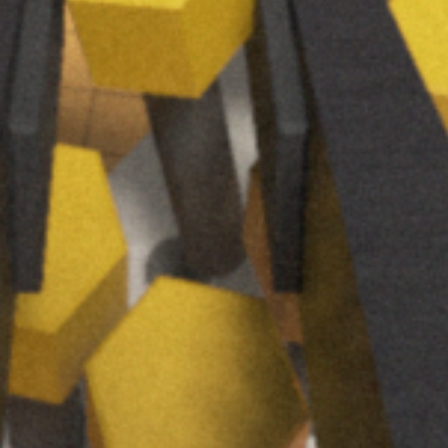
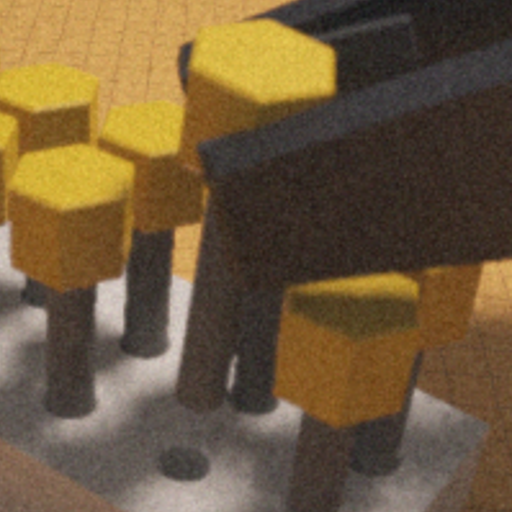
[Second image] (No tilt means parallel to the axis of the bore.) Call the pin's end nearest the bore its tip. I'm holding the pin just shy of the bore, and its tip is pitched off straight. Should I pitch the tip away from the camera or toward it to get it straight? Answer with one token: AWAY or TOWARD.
TOWARD

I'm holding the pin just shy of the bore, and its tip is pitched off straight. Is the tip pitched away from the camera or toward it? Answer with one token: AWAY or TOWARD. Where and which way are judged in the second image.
AWAY

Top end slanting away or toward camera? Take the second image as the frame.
toward

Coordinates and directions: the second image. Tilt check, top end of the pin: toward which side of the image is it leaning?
Right

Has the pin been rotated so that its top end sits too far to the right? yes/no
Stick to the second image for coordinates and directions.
yes

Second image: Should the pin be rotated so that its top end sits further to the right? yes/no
no

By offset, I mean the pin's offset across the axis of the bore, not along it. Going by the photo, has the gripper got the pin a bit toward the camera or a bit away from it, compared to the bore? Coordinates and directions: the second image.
A bit away from the camera, 4.2 mm.

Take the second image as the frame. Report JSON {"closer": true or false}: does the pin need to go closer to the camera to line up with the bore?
{"closer": true}

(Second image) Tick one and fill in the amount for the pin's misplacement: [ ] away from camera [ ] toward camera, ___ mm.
Away from camera, 4.2 mm

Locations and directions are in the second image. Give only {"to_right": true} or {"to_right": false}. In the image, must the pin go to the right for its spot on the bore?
{"to_right": false}

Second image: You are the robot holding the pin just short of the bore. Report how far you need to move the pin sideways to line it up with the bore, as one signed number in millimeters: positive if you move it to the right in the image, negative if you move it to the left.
-1.5 mm

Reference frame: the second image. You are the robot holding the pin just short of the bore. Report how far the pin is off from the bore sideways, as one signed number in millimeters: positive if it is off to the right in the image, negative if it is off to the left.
+1.5 mm
